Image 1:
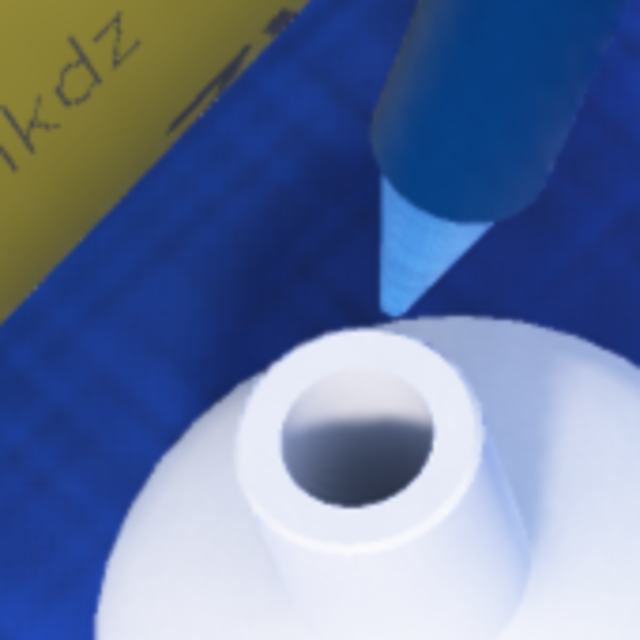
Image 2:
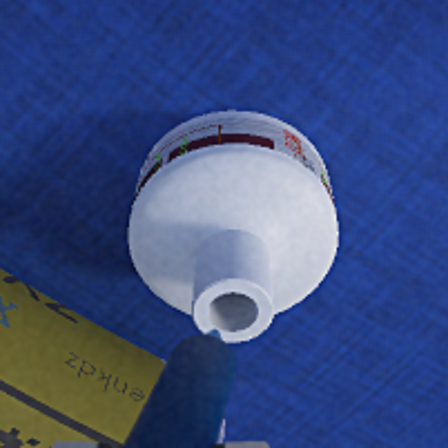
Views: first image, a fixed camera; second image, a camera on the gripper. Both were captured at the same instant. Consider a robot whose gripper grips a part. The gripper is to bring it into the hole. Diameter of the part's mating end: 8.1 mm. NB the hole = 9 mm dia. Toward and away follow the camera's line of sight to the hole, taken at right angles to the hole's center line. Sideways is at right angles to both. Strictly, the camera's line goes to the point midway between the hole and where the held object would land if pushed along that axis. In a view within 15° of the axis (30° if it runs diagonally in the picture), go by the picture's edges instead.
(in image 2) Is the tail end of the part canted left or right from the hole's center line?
Left
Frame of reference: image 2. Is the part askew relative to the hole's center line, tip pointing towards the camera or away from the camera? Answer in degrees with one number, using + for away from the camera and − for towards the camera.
20
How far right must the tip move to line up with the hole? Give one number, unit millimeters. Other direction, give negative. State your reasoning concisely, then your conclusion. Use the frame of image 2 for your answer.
Tip at x=214, y=333, hole at x=232, y=312
Gap along the axis ≈ 12.1 mm
Pushed straight in, it lands at x=216, y=295
Its miss has a component of 17.2 px left
Scale that way ≈ 5.76 px/mm
Offset = 17.2 / 5.76 = 3.0 mm
So: 3.0
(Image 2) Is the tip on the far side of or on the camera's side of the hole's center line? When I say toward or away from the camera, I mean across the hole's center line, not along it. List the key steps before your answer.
Image 2: tip at x=214, y=333, hole at x=232, y=312
Image 1: tip at x=393, y=302, hole at x=357, y=437
Let g be the gap along the axis, d the offset away from image 2's camera, and s the offset to the right in image 2
s ≈ -3.0 mm
In image 2 it looks 3.7 mm out along the axis: 0.56 g + 0.83 d + 0.01 s = 3.7
In image 1 it looks 4.8 mm across the axis (right is positive): -0.88 d - 0.48 s = 4.8
Solving: g = 12.3 mm, d = -3.8 mm
So: Camera's side
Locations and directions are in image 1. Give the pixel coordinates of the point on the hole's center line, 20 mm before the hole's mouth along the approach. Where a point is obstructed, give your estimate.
x=293, y=284
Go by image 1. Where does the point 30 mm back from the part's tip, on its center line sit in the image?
x=506, y=40
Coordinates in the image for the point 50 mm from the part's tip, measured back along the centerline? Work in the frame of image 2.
x=175, y=434
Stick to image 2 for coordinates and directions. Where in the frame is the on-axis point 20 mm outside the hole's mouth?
x=232, y=378
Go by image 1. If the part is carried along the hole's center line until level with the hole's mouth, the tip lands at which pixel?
x=429, y=395
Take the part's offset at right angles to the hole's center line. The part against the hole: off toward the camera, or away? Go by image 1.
away
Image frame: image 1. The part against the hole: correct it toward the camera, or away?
toward the camera
